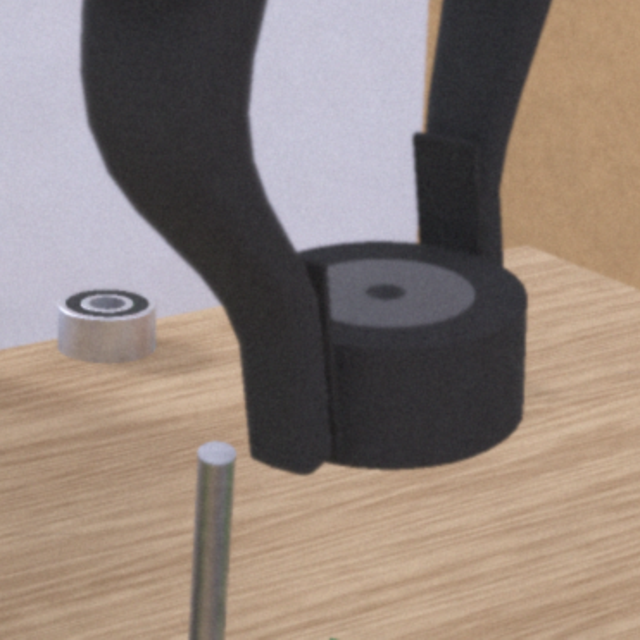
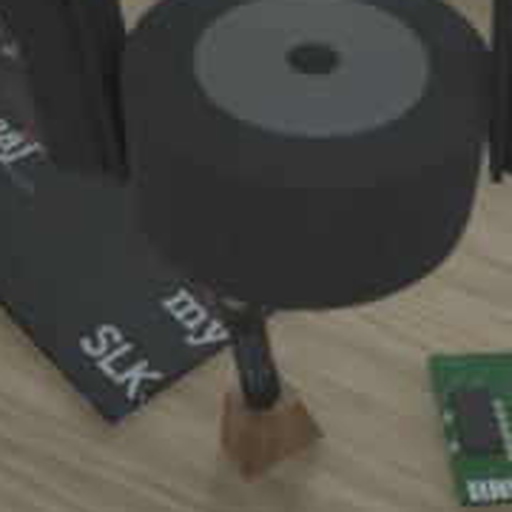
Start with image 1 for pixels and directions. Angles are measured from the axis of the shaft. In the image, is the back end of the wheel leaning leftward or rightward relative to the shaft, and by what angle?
Leftward, 4°
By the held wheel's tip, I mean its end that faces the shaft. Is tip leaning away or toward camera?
toward
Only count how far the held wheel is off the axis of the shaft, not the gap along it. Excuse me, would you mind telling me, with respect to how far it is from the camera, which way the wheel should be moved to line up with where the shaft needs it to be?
Nearer the camera
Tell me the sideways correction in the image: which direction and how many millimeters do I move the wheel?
Left, 21.8 mm
